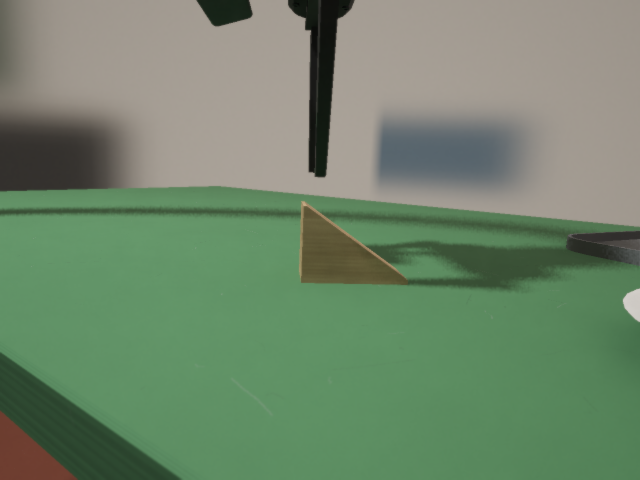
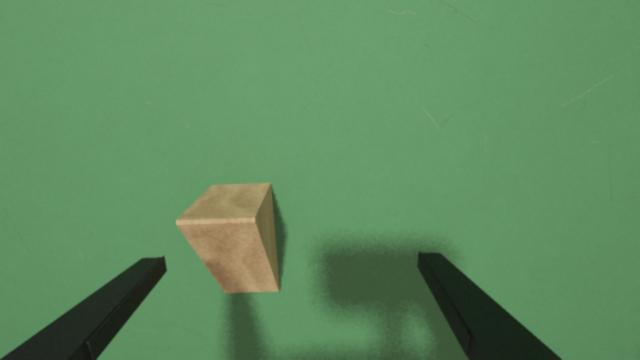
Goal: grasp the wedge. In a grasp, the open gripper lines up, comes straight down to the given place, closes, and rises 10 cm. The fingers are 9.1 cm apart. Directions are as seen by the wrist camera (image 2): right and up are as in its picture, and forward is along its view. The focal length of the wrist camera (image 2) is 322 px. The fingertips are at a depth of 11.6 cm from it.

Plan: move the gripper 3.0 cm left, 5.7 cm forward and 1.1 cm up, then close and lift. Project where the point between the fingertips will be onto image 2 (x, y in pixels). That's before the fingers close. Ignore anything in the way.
(245, 213)

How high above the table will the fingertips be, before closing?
0.7 cm

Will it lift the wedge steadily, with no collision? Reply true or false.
true

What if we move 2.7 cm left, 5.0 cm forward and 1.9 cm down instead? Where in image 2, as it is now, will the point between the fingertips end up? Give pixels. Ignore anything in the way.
(247, 272)

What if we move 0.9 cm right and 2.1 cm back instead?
(314, 278)

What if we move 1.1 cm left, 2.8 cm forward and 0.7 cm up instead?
(272, 229)

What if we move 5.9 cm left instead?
(129, 261)
